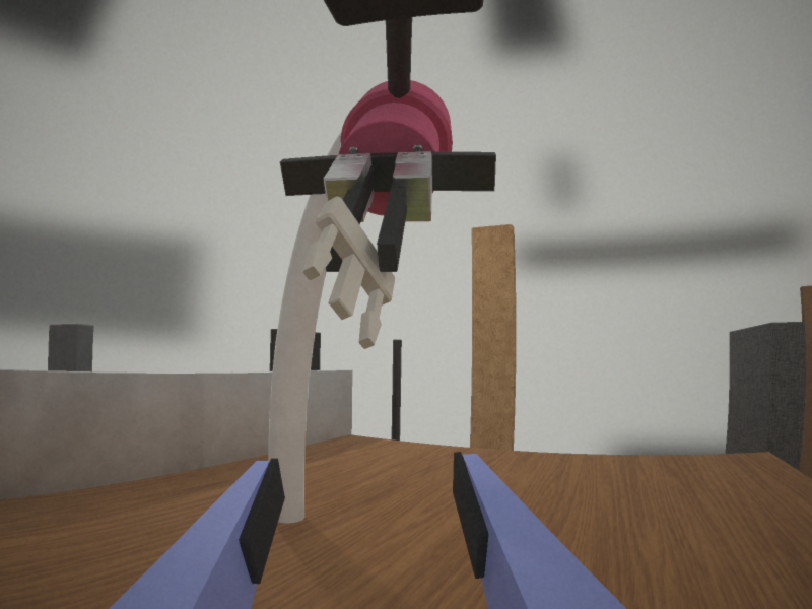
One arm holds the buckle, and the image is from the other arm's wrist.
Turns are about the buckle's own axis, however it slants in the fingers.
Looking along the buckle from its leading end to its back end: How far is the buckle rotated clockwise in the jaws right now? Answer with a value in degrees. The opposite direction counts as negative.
-27
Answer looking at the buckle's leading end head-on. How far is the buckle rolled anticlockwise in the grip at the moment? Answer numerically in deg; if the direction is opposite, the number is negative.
27
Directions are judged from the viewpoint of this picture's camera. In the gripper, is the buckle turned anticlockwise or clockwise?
anticlockwise
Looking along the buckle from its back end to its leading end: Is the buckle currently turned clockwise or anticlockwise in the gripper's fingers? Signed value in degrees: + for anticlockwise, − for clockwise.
-27
